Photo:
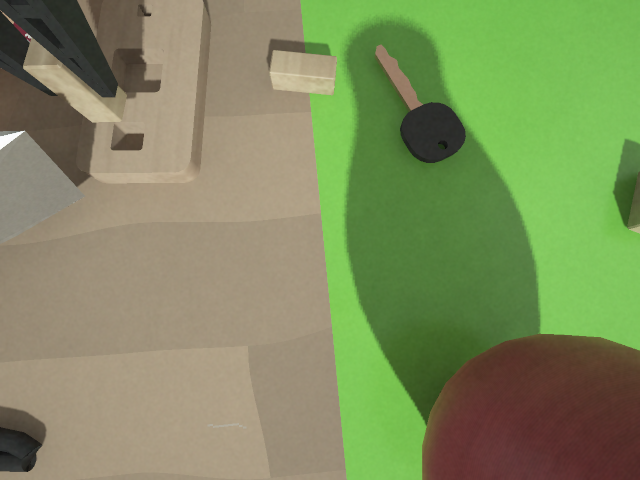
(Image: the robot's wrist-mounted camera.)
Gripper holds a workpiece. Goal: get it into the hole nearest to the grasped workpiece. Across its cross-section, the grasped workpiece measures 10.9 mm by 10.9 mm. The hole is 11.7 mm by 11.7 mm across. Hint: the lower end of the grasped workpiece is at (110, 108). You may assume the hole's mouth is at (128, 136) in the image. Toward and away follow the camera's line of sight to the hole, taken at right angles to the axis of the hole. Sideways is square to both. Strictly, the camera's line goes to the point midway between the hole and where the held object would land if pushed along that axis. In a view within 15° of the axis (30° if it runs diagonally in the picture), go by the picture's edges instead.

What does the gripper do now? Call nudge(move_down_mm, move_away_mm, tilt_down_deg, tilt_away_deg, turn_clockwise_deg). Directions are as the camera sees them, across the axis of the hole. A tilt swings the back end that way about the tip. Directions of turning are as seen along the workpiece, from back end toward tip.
nudge(2.7, -2.6, -2, -5, -2)
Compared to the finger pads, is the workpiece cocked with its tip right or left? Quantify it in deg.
right, 5°
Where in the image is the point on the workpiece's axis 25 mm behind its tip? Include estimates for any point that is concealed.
(48, 53)
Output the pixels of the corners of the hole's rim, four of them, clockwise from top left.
(114, 121), (145, 121), (142, 150), (110, 150)
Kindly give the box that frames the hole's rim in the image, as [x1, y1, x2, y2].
[110, 121, 145, 150]
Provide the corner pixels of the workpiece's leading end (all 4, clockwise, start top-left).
(99, 97), (126, 96), (121, 121), (94, 121)
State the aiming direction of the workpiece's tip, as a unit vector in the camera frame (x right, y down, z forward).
[0.07, 0.26, 0.96]
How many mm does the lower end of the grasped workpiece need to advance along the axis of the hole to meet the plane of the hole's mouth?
12 mm
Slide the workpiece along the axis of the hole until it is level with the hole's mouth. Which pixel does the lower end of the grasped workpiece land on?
(129, 126)
